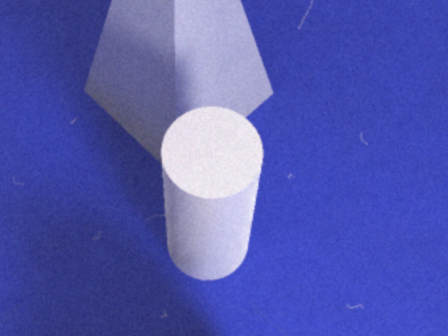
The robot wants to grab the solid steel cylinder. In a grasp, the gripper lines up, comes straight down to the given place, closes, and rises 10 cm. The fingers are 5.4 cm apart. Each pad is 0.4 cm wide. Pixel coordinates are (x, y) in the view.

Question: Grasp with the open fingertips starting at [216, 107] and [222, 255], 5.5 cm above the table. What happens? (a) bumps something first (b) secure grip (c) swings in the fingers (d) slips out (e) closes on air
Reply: b
